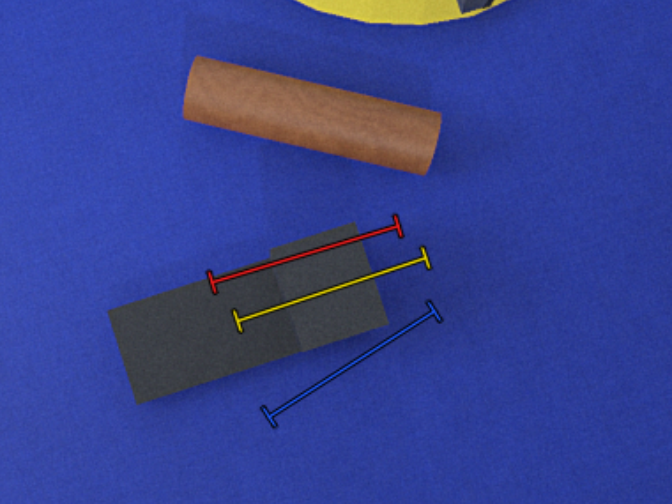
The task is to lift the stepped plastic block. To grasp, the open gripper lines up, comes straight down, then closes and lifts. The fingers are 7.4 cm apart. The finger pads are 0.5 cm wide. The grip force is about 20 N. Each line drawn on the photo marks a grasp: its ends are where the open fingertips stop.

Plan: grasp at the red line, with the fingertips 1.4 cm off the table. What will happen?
It's held firmly, and lifts cleanly.
